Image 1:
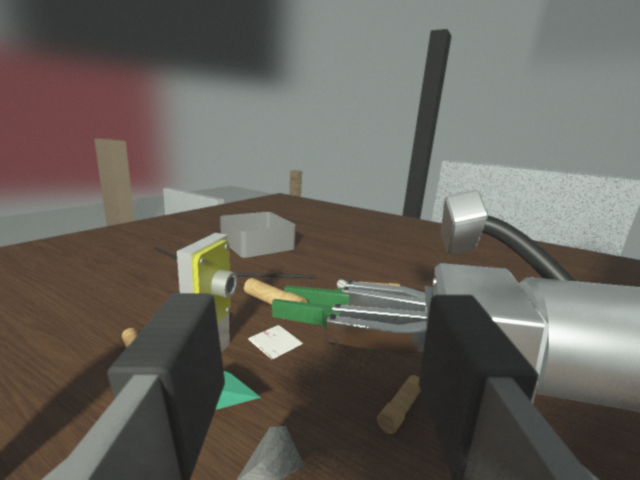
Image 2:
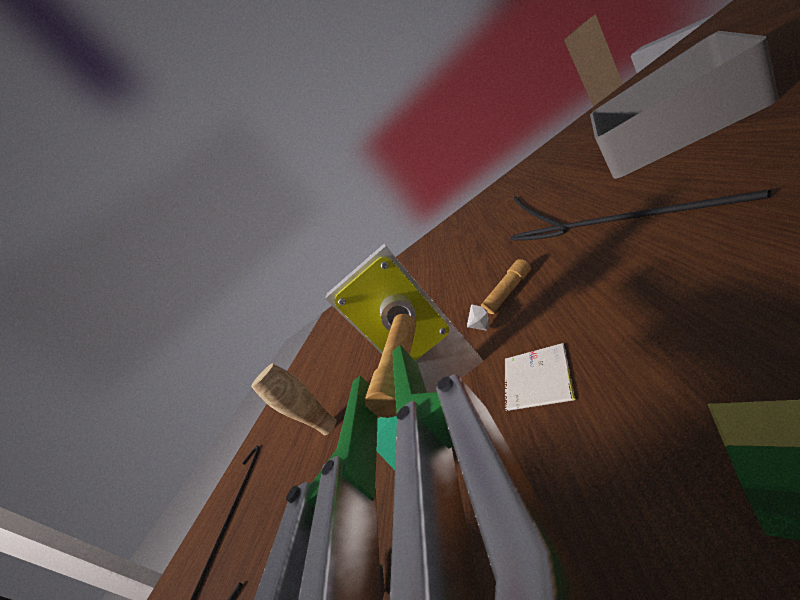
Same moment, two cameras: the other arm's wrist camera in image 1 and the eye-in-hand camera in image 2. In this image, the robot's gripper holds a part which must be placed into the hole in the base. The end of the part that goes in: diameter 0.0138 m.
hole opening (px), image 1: (231, 284)
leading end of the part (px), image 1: (250, 285)
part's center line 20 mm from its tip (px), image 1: (266, 292)
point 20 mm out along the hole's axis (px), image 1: (252, 288)
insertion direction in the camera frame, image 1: [-0.96, -0.15, 0.23]
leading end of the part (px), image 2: (404, 323)
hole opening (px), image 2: (398, 316)
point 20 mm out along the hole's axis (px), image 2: (402, 330)
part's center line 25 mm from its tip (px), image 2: (397, 352)
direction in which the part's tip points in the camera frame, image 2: [0.17, -0.53, 0.83]
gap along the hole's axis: 16.4 mm
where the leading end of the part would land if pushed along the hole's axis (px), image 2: (401, 312)
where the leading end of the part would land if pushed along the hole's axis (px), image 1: (233, 282)
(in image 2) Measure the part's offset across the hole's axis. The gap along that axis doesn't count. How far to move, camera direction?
2.1 mm away from the camera.
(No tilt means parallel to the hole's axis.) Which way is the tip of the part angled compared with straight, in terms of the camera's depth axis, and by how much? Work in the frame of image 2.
Toward the camera, 8°
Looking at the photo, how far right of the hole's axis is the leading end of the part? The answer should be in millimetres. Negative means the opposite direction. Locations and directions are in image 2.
2.4
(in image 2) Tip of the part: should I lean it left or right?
Left.
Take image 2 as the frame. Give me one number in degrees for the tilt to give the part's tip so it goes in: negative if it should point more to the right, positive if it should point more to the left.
+20°
